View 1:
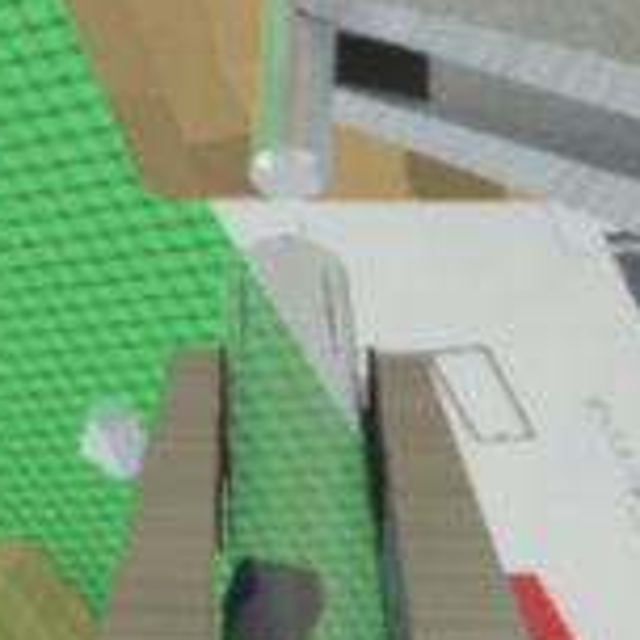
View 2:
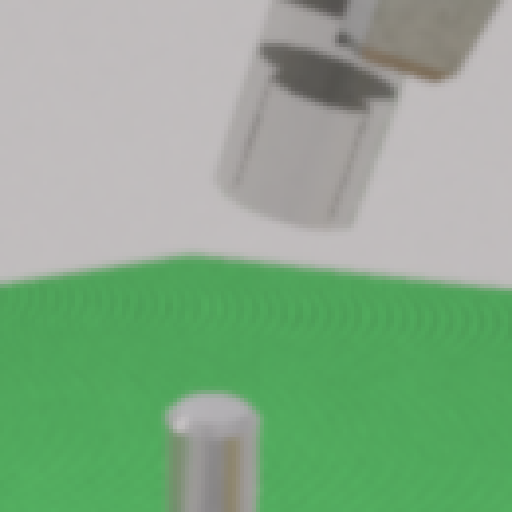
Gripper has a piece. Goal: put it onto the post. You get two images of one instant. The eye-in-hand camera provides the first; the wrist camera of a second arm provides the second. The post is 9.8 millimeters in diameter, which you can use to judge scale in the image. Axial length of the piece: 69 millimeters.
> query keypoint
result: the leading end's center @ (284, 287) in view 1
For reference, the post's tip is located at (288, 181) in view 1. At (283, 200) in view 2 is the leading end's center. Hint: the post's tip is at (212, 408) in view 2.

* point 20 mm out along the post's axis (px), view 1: (280, 309)
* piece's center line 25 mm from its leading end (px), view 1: (295, 432)
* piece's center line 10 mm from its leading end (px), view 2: (315, 106)
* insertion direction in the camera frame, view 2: [0.00, 0.89, 0.46]
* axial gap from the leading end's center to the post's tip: 22 mm
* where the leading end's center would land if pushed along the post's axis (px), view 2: (276, 402)
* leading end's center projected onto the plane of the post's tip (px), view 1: (293, 144)
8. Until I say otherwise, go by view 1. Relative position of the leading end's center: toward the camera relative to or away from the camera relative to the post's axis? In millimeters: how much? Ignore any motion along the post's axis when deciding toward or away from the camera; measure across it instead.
7 mm toward
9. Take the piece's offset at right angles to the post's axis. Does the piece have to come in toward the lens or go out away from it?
out
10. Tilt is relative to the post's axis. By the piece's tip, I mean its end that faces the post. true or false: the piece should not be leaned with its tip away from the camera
true
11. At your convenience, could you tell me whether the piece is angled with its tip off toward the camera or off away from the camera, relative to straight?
Away
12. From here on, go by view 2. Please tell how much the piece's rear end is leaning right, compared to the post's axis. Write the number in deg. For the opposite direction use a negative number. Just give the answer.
16.3
